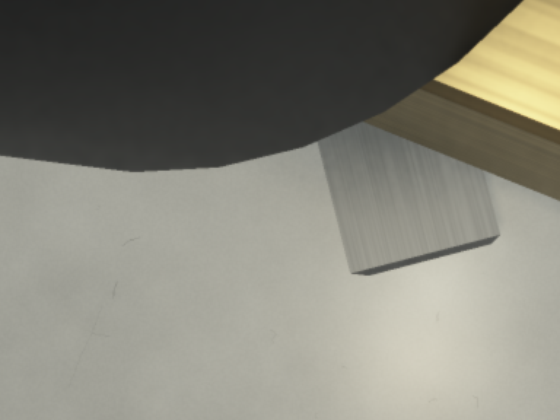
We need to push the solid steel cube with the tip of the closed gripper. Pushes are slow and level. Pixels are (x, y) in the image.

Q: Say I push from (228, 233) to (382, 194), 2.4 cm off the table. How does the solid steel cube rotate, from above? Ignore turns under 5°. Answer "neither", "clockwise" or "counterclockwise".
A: neither
